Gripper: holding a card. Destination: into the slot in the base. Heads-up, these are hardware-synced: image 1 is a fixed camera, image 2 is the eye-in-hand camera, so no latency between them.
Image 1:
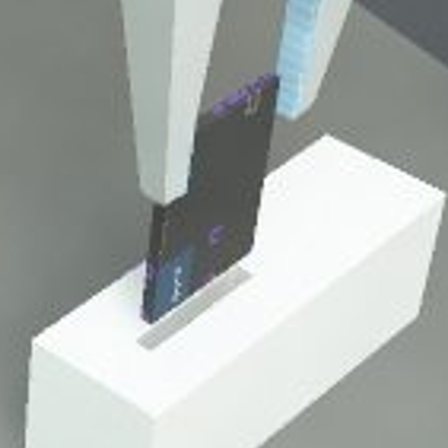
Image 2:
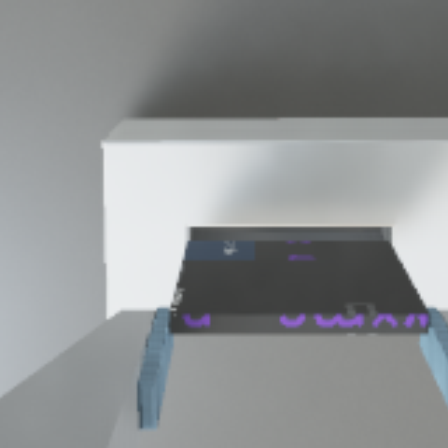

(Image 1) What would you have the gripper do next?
It's lined up and straight, so push it straight in.
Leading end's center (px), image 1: (197, 285)
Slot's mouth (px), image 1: (195, 305)
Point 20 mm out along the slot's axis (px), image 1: (210, 199)
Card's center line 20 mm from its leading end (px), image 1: (212, 177)
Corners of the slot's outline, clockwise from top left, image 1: (133, 339), (238, 263), (254, 272), (150, 349)
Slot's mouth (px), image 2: (290, 240)
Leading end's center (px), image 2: (288, 248)
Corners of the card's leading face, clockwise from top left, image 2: (187, 240), (389, 239), (389, 257), (187, 257)
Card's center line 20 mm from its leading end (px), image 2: (294, 291)
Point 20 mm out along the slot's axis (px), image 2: (297, 278)
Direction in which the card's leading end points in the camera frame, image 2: [0.01, -0.18, 0.98]
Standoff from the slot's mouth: 4.3 mm
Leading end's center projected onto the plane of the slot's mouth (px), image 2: (287, 241)
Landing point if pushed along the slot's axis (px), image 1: (194, 307)

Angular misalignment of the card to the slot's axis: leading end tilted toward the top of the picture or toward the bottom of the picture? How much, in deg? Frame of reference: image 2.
0°

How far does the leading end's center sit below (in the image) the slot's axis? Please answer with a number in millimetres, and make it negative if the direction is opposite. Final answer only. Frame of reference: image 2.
0.1
